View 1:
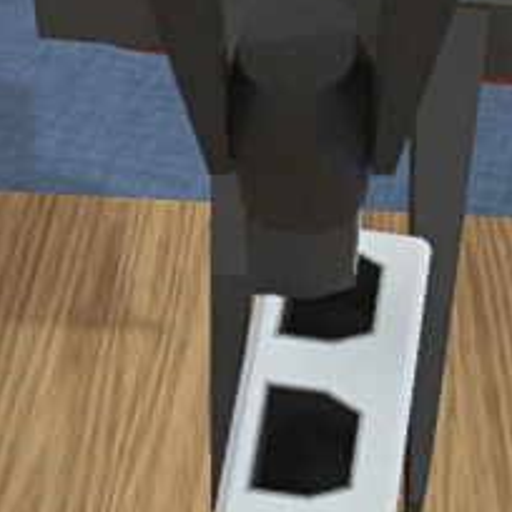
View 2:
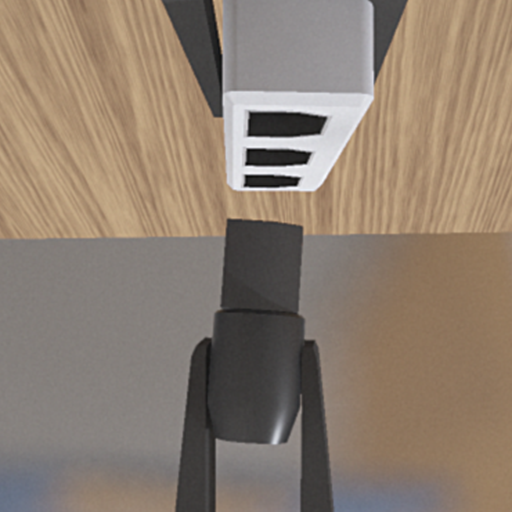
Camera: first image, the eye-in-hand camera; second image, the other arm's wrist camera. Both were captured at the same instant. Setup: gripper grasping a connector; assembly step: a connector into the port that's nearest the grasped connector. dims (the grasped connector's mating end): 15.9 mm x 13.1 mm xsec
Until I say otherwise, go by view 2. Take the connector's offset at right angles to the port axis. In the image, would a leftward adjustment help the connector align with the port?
No

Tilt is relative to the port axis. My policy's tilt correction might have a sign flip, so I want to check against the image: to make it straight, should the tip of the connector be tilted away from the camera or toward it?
The tip should be tilted toward the camera.

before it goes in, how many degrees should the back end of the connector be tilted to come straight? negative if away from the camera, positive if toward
-3°

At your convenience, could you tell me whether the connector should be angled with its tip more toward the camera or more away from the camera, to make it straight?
Toward

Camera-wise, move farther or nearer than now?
Nearer

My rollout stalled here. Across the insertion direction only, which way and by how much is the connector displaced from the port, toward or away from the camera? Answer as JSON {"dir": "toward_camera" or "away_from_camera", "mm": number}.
{"dir": "away_from_camera", "mm": 4.7}

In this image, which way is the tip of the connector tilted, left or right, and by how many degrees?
Right, 4 degrees

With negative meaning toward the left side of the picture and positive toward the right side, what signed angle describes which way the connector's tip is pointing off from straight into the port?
+4°
